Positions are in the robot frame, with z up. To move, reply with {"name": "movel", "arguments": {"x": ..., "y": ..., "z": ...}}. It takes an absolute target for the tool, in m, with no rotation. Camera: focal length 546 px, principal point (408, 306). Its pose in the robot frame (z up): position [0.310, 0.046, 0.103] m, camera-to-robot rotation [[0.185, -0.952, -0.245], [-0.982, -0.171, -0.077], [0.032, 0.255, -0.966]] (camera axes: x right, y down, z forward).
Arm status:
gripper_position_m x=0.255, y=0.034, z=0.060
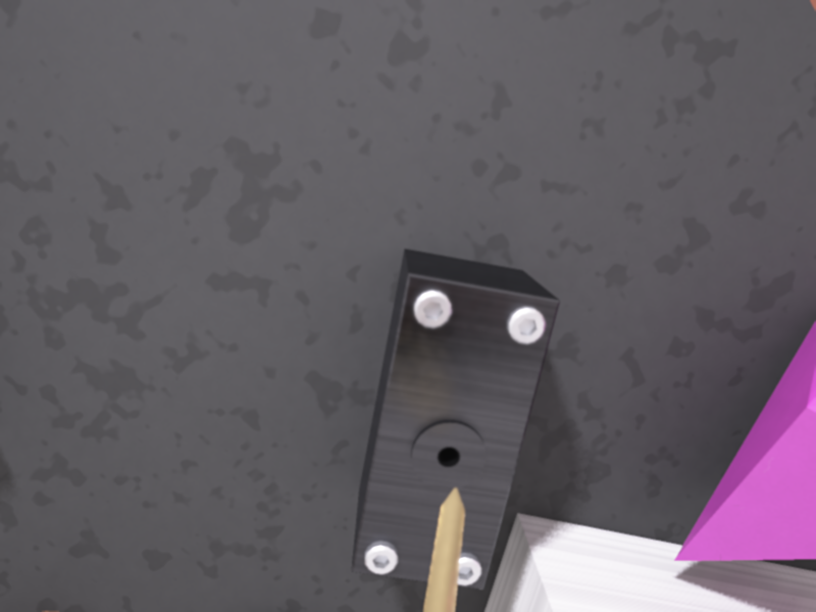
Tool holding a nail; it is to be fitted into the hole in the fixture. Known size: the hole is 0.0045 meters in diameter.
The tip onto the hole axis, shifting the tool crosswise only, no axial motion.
{"name": "movel", "arguments": {"x": 0.254, "y": 0.034, "z": 0.060}}
